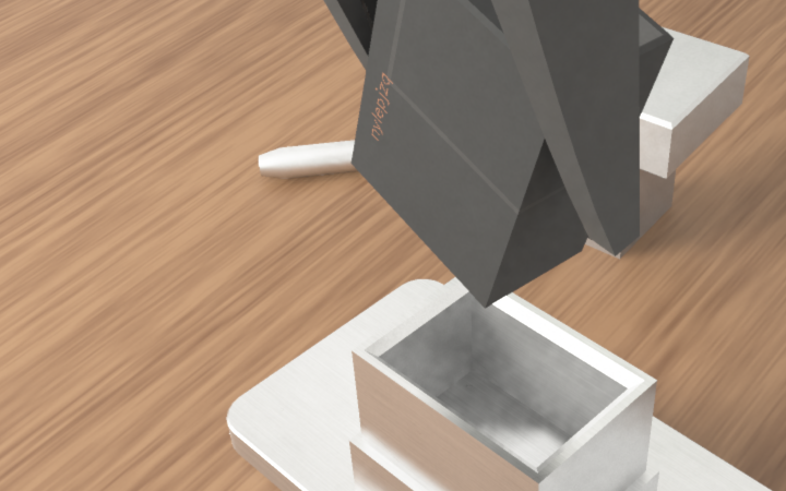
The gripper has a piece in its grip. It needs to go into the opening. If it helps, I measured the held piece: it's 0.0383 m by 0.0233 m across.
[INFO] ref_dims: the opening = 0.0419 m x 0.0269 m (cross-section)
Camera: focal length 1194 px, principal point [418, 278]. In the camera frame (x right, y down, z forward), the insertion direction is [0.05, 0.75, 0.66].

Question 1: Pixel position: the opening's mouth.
[500, 365]

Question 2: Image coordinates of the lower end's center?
[464, 209]

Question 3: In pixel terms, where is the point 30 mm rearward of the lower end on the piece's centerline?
[498, 91]

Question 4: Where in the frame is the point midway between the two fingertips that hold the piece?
[497, 160]

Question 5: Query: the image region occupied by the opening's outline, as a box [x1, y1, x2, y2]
[377, 283, 629, 460]

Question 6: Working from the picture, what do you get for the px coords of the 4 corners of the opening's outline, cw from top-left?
[377, 349], [470, 283], [629, 381], [536, 460]

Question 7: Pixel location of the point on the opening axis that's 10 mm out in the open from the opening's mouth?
[500, 328]

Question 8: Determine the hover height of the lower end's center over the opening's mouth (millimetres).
33.9 mm

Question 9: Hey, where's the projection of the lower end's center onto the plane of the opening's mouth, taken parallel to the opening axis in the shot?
[468, 342]

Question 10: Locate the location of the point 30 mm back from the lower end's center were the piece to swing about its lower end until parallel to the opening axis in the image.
[460, 66]

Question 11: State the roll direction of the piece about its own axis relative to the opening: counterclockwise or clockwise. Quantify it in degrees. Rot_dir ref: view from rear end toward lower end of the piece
Clockwise, 5°

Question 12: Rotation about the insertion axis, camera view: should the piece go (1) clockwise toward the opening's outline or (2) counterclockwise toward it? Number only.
2

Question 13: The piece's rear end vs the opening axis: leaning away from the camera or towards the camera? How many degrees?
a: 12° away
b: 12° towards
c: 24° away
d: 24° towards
b

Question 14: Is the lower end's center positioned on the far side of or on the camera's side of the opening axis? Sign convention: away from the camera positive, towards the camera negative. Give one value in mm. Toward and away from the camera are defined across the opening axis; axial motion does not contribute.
+6.3

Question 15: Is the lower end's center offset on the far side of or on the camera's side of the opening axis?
Far side

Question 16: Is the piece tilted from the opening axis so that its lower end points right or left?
Left

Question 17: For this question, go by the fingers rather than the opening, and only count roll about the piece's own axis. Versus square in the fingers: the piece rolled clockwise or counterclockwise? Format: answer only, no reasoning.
Counterclockwise
